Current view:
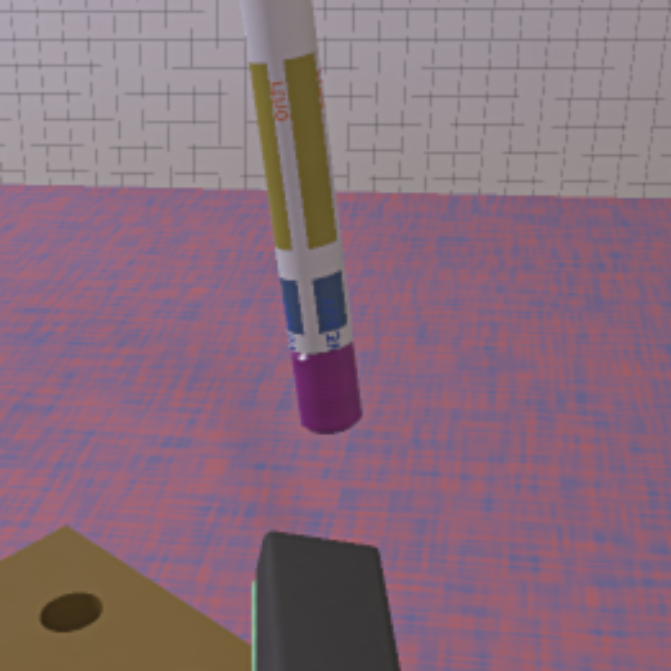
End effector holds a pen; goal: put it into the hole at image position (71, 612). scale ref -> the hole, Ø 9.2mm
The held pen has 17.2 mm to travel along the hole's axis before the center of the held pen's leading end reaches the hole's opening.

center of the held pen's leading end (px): (332, 424)
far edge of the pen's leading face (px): (328, 416)
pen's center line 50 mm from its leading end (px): (282, 46)
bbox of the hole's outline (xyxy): [39, 592, 102, 632]
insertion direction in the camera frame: [0.17, 0.79, 0.60]
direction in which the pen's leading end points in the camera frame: [0.18, 0.86, 0.48]
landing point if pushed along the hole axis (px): (343, 527)

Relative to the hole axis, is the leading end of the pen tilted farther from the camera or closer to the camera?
closer

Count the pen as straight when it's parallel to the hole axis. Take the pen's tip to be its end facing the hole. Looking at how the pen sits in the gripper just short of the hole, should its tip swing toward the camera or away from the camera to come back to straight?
Its tip should swing 7.7° away from the camera.

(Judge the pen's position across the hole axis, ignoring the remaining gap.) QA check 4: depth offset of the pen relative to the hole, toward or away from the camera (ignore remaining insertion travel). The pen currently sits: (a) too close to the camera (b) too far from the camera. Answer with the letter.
b

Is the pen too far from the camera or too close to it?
Too far from the camera, by 8.6 mm.

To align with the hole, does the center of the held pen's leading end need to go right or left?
left

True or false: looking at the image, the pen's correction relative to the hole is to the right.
False
